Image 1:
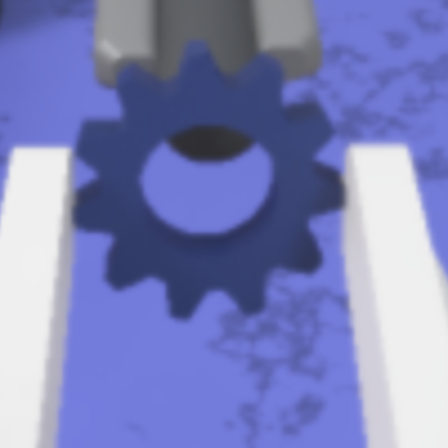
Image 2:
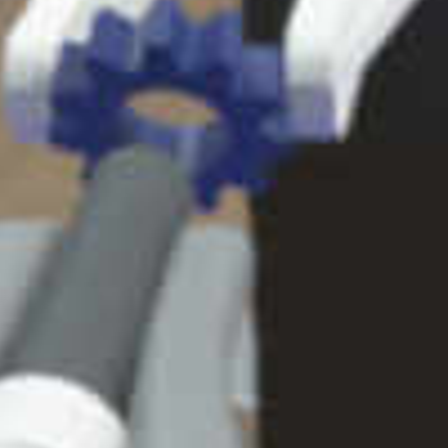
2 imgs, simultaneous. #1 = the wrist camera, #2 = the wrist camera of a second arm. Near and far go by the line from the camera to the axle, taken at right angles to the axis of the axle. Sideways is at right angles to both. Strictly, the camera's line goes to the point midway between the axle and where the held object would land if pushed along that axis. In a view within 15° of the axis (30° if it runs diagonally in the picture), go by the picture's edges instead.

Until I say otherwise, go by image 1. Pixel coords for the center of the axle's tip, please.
(211, 124)

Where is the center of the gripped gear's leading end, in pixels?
(205, 171)

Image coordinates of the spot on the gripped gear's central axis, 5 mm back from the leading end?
(207, 185)

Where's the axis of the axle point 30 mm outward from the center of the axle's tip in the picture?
(223, 319)

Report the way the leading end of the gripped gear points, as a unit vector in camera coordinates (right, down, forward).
[0.04, -0.09, 1.00]

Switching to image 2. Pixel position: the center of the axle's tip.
(142, 191)

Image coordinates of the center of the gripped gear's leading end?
(167, 134)

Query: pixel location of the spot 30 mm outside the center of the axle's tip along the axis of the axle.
(190, 69)

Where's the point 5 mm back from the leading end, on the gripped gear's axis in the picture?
(173, 100)

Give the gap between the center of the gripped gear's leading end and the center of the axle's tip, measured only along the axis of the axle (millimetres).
10.0

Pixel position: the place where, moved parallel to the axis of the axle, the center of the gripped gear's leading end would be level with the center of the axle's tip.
(150, 179)

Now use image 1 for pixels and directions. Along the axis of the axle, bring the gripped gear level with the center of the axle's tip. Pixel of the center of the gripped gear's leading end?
(202, 113)

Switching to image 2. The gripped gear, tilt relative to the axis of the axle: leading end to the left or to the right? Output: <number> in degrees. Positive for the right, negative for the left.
9

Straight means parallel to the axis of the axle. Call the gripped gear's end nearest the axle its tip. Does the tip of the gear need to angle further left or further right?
Further left

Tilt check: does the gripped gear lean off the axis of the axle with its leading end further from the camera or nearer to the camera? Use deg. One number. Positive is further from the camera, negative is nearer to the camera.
19

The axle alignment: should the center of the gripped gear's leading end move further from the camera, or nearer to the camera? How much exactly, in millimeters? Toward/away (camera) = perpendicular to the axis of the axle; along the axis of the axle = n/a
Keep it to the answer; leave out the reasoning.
1.6 mm further

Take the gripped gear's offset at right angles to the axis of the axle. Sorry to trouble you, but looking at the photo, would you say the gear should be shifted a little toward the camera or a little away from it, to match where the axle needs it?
away
